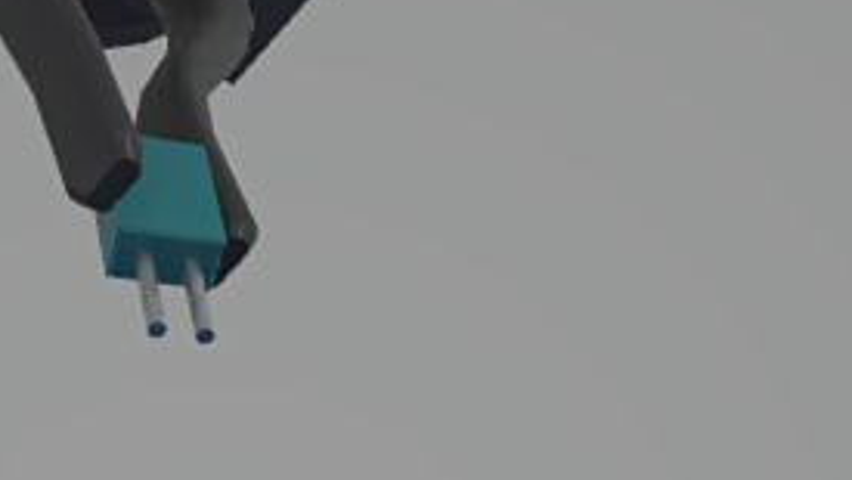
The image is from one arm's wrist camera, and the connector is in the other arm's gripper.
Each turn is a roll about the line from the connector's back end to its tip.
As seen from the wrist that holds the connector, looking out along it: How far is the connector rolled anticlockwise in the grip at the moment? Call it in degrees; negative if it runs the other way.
-29
